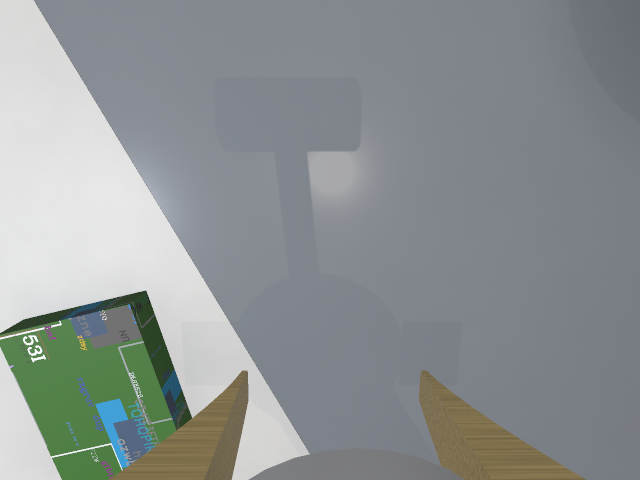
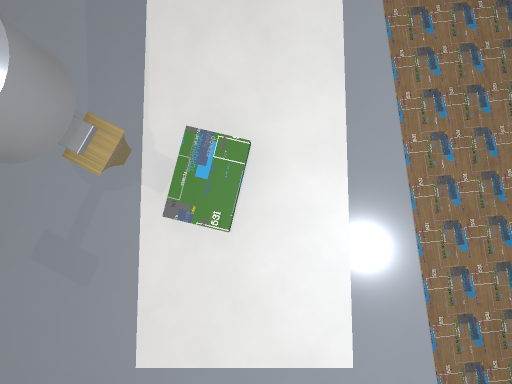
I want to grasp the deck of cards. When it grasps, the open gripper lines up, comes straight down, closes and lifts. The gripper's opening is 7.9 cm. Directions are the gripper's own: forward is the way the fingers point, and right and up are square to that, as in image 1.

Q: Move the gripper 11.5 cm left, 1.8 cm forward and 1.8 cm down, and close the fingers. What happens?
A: It's held firmly, and lifts cleanly.
